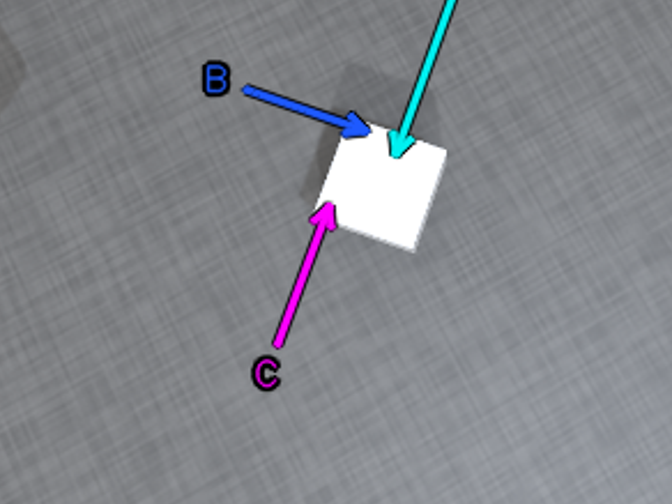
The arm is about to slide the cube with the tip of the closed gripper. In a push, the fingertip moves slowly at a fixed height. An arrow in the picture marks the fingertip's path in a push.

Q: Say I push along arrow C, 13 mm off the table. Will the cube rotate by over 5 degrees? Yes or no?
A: Yes
